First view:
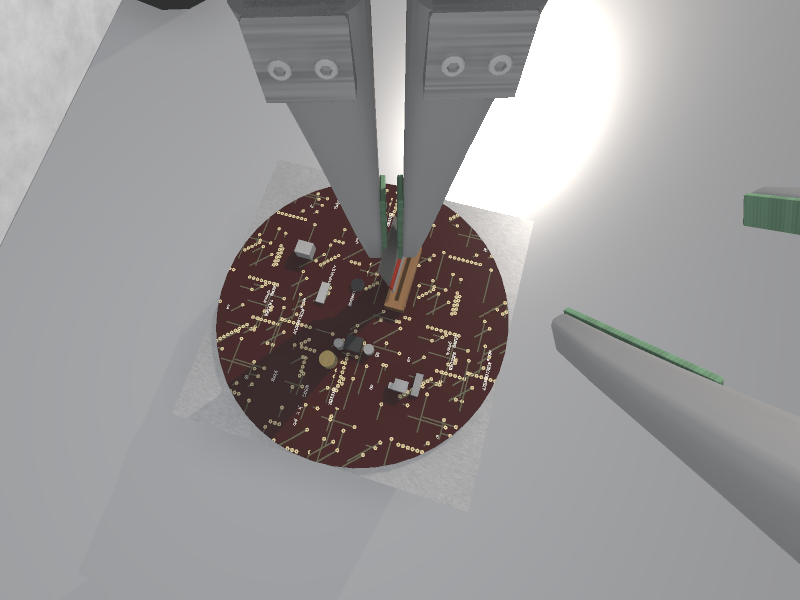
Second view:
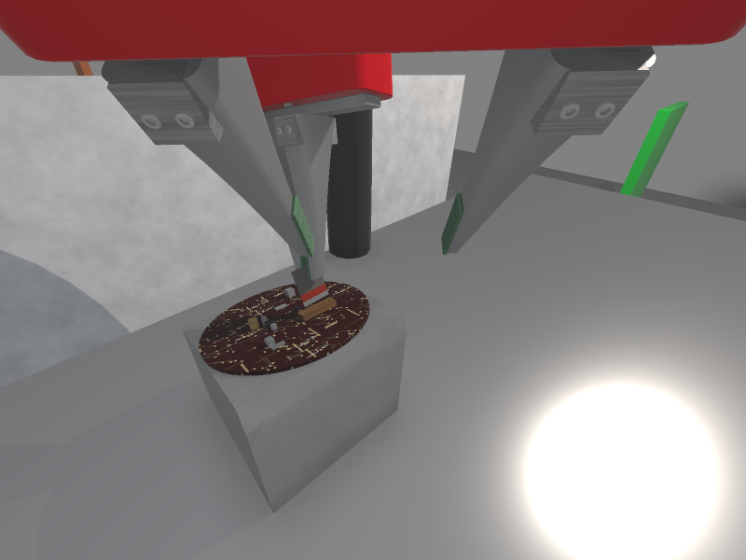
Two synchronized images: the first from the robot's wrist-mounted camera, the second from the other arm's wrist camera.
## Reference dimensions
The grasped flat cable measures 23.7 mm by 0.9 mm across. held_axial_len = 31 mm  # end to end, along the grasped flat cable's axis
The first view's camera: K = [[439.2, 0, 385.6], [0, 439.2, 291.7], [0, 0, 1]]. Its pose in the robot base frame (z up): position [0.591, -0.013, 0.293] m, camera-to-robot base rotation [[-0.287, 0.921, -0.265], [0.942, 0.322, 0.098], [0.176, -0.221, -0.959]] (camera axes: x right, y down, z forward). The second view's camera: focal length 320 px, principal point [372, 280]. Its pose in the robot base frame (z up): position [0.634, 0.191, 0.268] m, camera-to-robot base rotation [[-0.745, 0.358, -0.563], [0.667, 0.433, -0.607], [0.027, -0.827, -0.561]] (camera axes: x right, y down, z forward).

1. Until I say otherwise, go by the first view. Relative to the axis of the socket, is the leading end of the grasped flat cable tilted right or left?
Right
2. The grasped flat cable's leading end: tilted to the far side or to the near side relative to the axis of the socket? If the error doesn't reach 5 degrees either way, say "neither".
neither
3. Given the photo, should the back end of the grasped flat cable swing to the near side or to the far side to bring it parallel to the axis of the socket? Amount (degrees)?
Far side, 1 degree
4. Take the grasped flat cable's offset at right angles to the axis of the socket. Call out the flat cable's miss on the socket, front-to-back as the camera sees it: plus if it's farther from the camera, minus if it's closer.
+2.4 mm
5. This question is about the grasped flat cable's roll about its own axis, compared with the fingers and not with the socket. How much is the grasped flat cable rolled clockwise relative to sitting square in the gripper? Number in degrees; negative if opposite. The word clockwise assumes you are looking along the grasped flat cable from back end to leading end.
17
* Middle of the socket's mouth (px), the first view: [403, 275]
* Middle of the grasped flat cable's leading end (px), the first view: [400, 267]
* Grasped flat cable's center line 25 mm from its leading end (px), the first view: [389, 248]
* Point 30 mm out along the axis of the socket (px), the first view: [402, 250]
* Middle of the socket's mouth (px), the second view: [317, 306]
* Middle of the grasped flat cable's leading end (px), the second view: [316, 300]
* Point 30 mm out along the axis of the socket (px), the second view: [309, 272]
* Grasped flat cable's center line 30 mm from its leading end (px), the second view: [304, 266]
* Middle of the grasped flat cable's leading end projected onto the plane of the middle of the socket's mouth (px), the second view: [317, 304]
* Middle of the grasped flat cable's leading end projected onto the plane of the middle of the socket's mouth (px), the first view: [400, 270]
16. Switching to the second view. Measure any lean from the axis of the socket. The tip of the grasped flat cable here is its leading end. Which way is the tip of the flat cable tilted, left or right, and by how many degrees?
Right, 7 degrees
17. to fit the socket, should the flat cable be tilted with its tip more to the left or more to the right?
left
